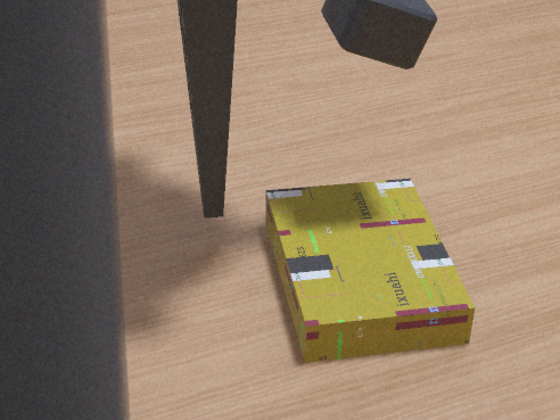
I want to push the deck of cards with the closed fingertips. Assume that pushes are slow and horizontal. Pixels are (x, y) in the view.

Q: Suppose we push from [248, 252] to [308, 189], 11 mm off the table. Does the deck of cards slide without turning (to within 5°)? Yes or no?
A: No
